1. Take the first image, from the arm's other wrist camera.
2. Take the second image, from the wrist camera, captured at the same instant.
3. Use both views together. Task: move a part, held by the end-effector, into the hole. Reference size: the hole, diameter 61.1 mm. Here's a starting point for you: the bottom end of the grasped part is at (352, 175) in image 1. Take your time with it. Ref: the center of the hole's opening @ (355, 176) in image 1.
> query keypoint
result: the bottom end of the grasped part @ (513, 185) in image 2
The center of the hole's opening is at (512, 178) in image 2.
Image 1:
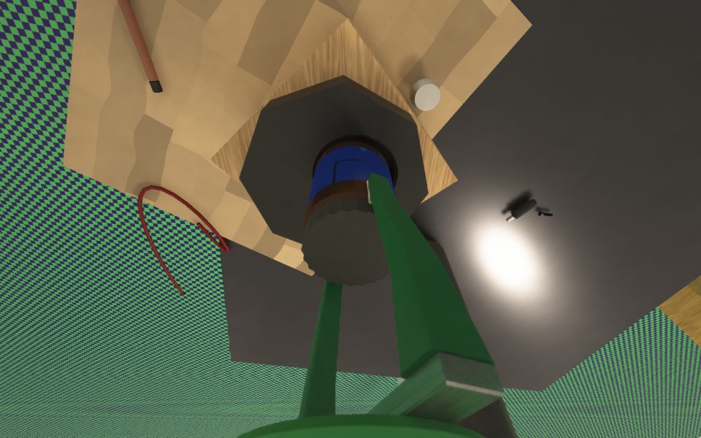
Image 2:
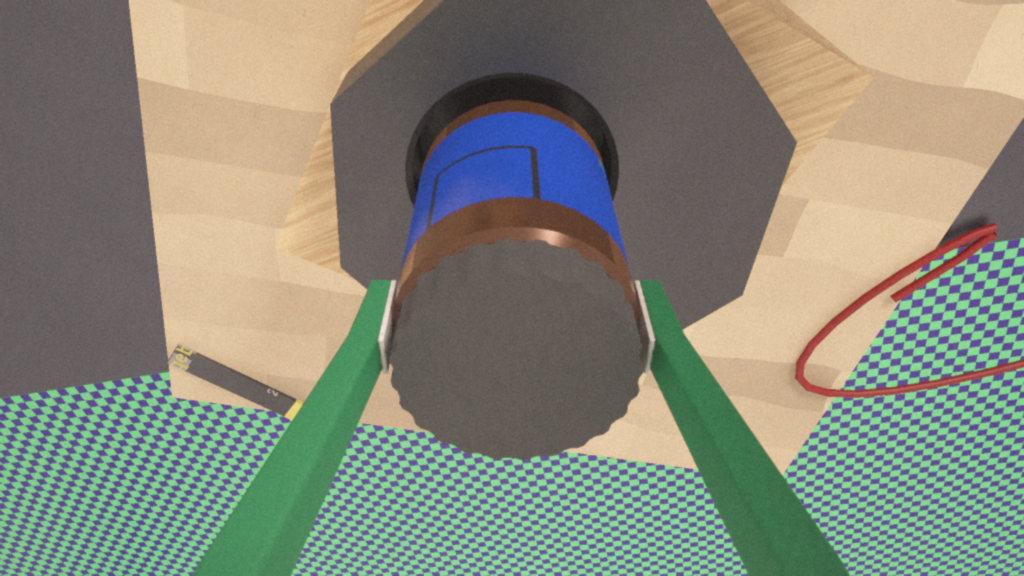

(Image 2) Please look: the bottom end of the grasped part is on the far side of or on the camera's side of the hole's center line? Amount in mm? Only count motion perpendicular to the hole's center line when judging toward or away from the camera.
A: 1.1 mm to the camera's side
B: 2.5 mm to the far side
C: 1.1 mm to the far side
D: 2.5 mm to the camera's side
B

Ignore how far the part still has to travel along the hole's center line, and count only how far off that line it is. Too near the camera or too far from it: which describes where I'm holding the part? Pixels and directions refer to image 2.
Too far from it.

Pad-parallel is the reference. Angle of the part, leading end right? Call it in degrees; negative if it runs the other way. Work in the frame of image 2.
0
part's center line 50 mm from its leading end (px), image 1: (352, 213)
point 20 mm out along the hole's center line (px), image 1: (355, 189)
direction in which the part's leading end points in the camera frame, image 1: [0.00, -0.59, 0.81]
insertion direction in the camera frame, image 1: [0.00, -0.59, 0.81]
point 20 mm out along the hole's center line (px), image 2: (512, 211)
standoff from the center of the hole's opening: 0.2 mm
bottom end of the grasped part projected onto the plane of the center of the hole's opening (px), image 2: (513, 185)
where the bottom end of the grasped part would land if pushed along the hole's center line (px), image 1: (352, 175)
